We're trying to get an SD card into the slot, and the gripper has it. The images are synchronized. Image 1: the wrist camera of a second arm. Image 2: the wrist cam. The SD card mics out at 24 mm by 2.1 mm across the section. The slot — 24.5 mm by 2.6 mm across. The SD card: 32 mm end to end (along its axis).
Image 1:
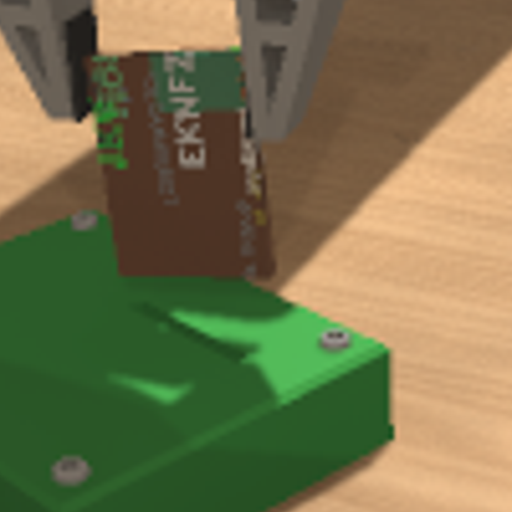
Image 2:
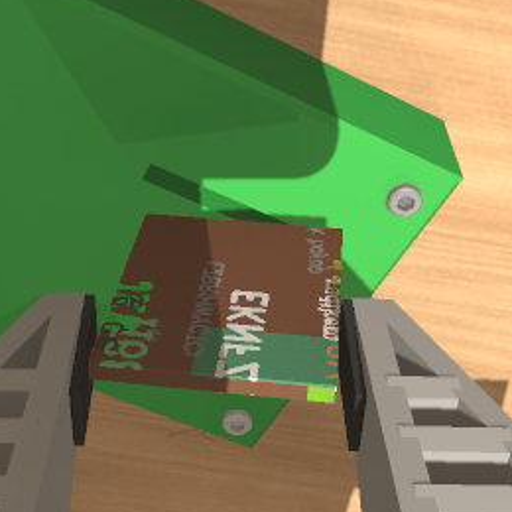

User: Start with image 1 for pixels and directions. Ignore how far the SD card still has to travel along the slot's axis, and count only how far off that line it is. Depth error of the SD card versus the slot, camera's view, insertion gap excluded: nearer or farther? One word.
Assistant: farther

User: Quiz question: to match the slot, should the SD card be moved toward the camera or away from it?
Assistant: Toward it

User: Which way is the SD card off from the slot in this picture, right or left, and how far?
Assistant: Right, 2.2 mm

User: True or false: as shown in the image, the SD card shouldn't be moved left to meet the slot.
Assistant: False

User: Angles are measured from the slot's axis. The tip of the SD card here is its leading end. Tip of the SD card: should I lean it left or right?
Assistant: Left.

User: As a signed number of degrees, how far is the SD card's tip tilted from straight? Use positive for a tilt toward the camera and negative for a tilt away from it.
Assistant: +9°

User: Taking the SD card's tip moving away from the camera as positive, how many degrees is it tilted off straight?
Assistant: -9°
